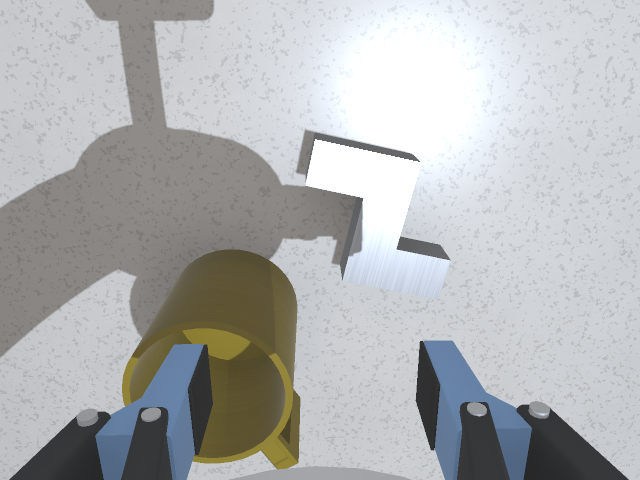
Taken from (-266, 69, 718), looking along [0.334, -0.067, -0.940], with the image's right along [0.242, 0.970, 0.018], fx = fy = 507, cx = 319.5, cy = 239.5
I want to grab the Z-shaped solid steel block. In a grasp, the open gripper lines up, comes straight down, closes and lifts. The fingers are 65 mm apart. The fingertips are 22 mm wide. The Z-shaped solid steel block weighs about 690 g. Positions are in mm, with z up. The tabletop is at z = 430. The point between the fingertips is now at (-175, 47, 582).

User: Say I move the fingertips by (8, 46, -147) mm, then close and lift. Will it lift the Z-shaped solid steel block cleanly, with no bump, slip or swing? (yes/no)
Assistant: yes

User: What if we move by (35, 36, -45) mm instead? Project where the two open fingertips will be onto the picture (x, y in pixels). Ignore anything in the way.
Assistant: (339, 361) and (495, 359)

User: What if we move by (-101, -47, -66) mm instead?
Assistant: (37, 75) and (212, 73)

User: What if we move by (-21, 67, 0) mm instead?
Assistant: (406, 265) and (628, 262)

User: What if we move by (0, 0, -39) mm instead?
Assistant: (229, 314) and (397, 312)
